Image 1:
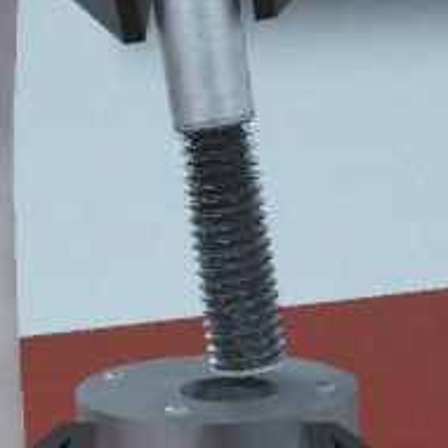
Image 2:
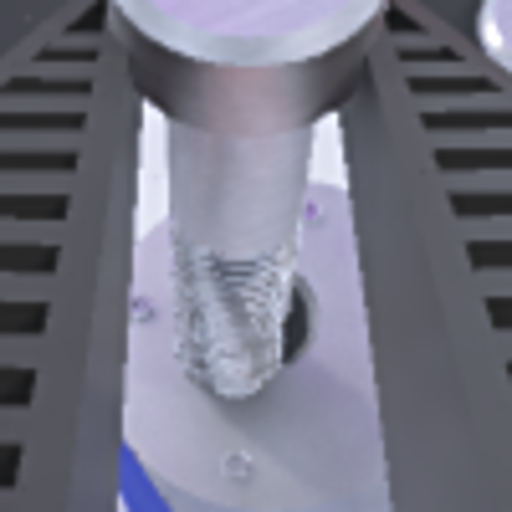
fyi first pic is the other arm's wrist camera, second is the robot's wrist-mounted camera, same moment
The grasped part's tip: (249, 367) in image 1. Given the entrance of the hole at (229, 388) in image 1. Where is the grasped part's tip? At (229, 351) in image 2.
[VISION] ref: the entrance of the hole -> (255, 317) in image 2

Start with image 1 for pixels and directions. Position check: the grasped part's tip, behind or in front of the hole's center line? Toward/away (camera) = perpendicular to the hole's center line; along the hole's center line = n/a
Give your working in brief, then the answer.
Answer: Image 1: tip at (249, 367), hole at (229, 388)
Image 2: tip at (229, 351), hole at (255, 317)
Let g be the gap along the axis, d the offset away from image 1's camera, and s the offset to the right in image 1
s ≈ 5.1 mm
In image 1 it looks 5.1 mm out along the axis: 0.97 g + 0.24 d = 5.1
In image 2 it looks -5.1 mm out along the axis: 0.4 g - 0.91 d + 0.15 s = -5.1
Solving: g = 3.3 mm, d = 7.9 mm
=> Behind

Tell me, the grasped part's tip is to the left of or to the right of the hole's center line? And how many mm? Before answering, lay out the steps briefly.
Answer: Tip at (249, 367), hole at (229, 388)
Gap along the axis ≈ 3.3 mm
Pushed straight in, it lands at (249, 380)
Its miss has a component of 20.6 px to the right
Scale that way ≈ 4.07 px/mm
Offset = 20.6 / 4.07 = 5.1 mm
=> 5.1 mm right

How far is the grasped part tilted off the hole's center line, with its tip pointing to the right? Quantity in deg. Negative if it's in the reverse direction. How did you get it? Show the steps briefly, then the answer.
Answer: Tip at (249, 367)
50 mm back along its center line: (219, 163)
If it were straight, that would be at (246, 160)
The difference has a component of 26.9 px to the left
At about 4.26 px/mm, that's 26.9 / 4.26 = 6.3 mm
Its back end leans asin(6.3 / 50) = 7° that way, so its tip points to the right
=> 7
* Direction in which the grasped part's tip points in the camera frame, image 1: [0.16, 0.94, 0.29]
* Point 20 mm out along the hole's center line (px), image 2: (246, 274)
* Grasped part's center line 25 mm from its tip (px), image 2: (232, 296)
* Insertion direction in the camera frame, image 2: [0.13, 0.62, 0.78]
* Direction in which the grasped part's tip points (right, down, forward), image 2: [0.00, 0.63, 0.78]
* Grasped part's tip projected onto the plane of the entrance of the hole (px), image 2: (231, 357)
